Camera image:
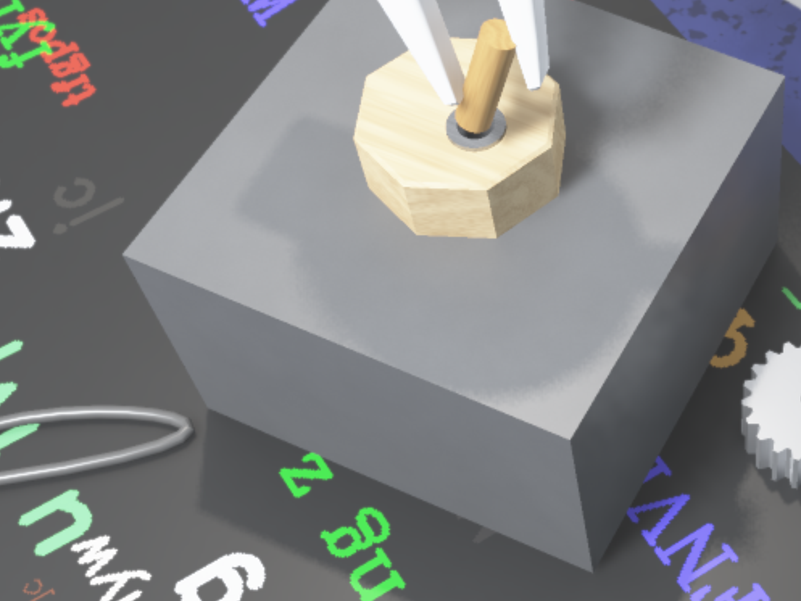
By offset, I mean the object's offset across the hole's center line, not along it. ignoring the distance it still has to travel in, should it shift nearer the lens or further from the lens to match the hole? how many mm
further from the lens, 8 mm

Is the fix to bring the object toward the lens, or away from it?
Away from the lens, 8 mm.

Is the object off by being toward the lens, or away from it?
Toward the lens, 8 mm.

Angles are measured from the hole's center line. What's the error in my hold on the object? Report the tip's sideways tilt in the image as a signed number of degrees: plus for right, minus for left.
-18°

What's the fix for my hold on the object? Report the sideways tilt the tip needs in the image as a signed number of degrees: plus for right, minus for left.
18°

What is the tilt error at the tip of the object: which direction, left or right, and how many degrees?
Left, 18°
